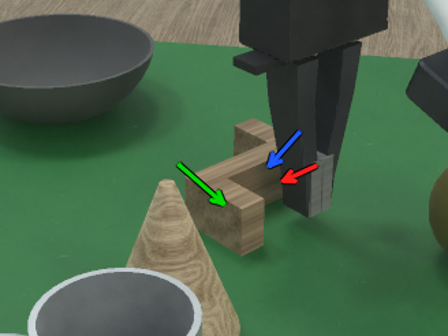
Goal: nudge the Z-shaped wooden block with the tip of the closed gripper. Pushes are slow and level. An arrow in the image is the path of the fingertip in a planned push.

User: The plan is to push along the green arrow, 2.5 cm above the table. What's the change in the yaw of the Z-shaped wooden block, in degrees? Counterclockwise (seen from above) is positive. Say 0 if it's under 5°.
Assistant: 34
